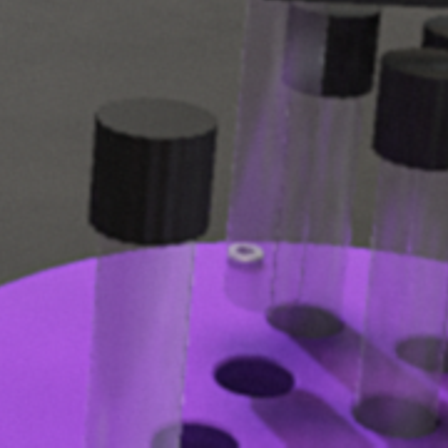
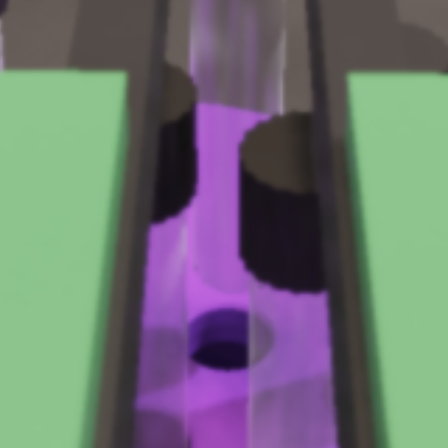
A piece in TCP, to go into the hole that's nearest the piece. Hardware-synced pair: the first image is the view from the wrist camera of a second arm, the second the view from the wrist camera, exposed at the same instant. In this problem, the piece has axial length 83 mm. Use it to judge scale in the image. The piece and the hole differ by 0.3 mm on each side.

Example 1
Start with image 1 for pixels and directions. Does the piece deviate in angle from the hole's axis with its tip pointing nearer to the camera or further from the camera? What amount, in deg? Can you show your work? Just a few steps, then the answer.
If it were straight, the piece would be seen about 65° from end-on
It's seen about 65° from end-on
Its back end leans 65 - 65 = 0°
=> 0°
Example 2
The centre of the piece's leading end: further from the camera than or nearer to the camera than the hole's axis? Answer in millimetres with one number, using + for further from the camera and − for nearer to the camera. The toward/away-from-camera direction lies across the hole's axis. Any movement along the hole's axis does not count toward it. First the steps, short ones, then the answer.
Image 1: tip at (261, 296), hole at (255, 375)
Image 2: tip at (235, 266), hole at (227, 336)
Let g be the gap along the axis, d the offset away from image 1's camera, and s the offset to the right in image 1
s ≈ -0.1 mm
In image 1 it looks 9.8 mm out along the axis: 0.89 g + 0.46 d = 9.8
In image 2 it looks 1.0 mm across the axis (right is positive): 0.98 d - 0.18 s = 1.0
Solving: g = 10.5 mm, d = 1.0 mm
=> 1.0
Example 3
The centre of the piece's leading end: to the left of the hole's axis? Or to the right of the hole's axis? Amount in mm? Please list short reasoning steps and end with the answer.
Tip at (261, 296), hole at (255, 375)
Gap along the axis ≈ 10.5 mm
Pushed straight in, it lands at (254, 372)
Its miss has a component of 1.1 px to the left
Scale that way ≈ 7.6 px/mm
Offset = 1.1 / 7.6 = 0.1 mm
=> 0.1 mm left
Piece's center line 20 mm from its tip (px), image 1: (274, 151)
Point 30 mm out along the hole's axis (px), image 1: (275, 157)
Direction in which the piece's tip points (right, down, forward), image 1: [-0.08, 0.98, 0.16]
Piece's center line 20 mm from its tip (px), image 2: (236, 126)
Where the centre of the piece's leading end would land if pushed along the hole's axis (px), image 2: (235, 336)
